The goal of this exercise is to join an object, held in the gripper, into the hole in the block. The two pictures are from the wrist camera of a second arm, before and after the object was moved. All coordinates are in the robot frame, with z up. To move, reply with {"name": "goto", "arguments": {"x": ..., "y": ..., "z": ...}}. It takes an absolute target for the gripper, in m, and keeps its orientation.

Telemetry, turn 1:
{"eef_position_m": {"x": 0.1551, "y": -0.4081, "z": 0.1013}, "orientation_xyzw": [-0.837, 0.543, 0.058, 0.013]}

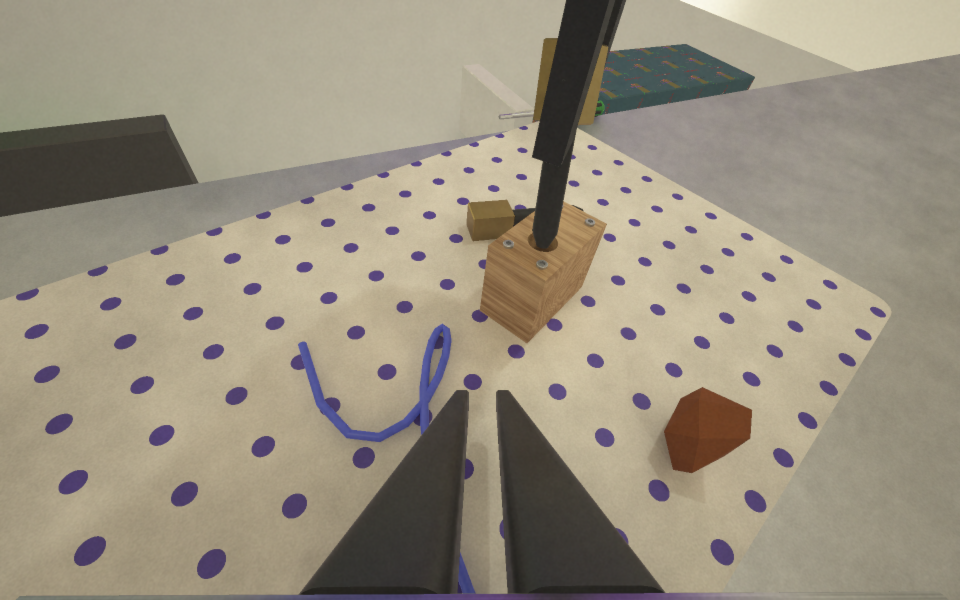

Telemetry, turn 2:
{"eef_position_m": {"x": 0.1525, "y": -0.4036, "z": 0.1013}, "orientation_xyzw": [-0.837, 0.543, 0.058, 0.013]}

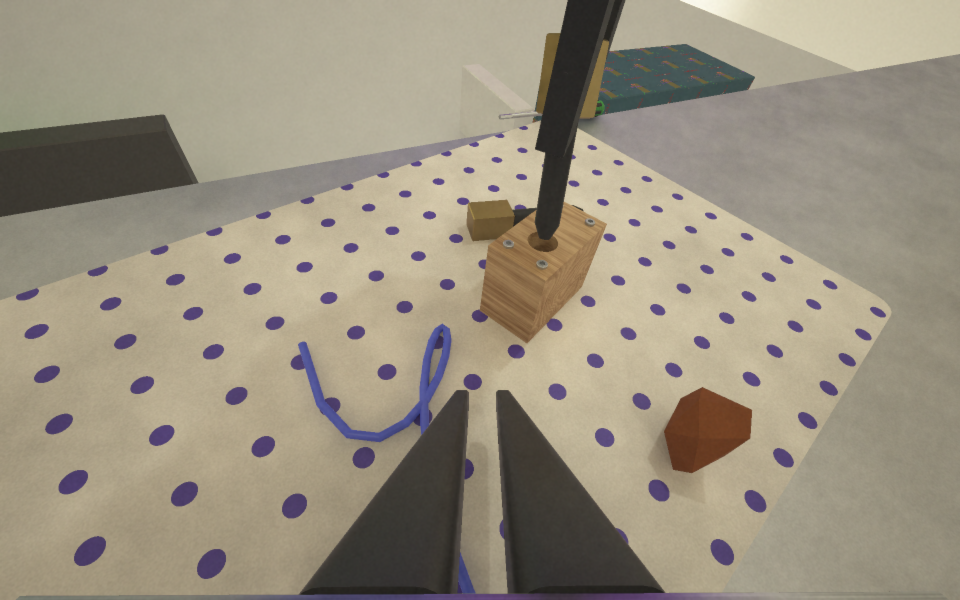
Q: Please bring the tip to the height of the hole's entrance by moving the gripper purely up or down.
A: {"name": "goto", "arguments": {"x": 0.1525, "y": -0.4036, "z": 0.0976}}
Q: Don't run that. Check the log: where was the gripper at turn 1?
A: {"x": 0.1551, "y": -0.4081, "z": 0.1013}
